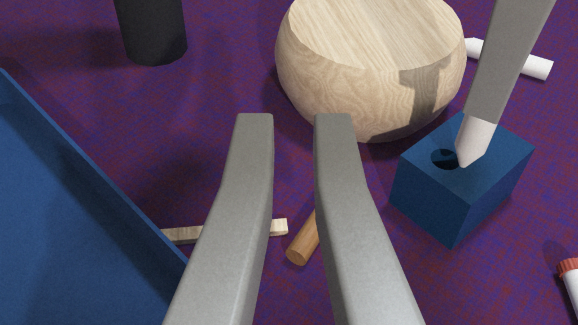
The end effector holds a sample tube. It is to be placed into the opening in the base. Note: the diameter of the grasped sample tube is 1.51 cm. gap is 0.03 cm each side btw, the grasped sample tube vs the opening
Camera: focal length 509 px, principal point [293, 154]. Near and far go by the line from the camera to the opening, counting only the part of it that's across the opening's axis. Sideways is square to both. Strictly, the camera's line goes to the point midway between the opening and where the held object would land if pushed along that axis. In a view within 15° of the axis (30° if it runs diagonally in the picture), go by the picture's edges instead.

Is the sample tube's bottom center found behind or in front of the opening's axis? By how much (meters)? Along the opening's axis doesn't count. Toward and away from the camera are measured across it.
0.007 m in front
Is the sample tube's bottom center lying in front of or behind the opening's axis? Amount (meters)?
0.007 m in front
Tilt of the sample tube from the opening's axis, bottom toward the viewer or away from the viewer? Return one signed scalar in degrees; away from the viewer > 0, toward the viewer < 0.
0.0
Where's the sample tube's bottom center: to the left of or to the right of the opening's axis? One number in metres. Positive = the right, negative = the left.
0.009
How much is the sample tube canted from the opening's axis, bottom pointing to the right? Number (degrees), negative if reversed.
0.0
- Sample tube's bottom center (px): [462, 164]
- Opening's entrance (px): [445, 159]
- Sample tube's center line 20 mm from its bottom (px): [473, 137]
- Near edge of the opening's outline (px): [441, 168]
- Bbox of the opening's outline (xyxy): [430, 148, 460, 170]
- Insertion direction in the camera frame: [-0.03, 0.69, 0.73]
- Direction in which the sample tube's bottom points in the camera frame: [-0.03, 0.69, 0.73]
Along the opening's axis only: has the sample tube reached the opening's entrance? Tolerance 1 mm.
No
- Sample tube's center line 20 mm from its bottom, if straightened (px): [473, 137]
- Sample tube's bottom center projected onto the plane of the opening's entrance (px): [459, 174]
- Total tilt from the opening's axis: 0.0°
